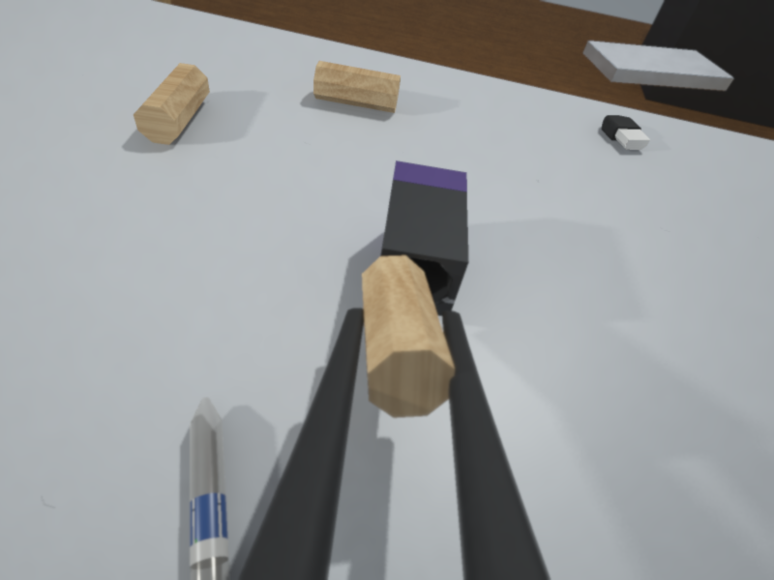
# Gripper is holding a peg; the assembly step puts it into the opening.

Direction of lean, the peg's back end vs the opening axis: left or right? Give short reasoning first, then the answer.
Tip at (392, 283)
50 mm back along its center line: (410, 383)
If it were straight, that would be at (374, 422)
The difference has a component of 31.7 px right
At about 4.03 px/mm, that's 31.7 / 4.03 = 7.9 mm
Its back end leans asin(7.9 / 50) = 9° that way, so its tip points left
Answer: Right

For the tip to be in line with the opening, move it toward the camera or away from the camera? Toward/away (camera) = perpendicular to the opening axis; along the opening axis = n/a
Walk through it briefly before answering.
Tip at (392, 283), opening at (417, 285)
Gap along the axis ≈ 5.9 mm
Pushed straight in, it lands at (394, 271)
Its miss has a component of 11.1 px toward the camera
Scale that way ≈ 2.03 px/mm
Offset = 11.1 / 2.03 = 5.5 mm
Answer: Away

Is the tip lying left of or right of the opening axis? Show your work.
Tip at (392, 283), opening at (417, 285)
Gap along the axis ≈ 5.9 mm
Pushed straight in, it lands at (394, 271)
Its miss has a component of 24.6 px left
Scale that way ≈ 2.9 px/mm
Offset = 24.6 / 2.9 = 8.5 mm
Answer: Left

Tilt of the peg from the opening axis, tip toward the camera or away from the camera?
Away
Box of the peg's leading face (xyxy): [362, 255, 423, 310]
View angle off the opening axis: 46°
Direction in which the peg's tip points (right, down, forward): [-0.07, -0.48, 0.87]
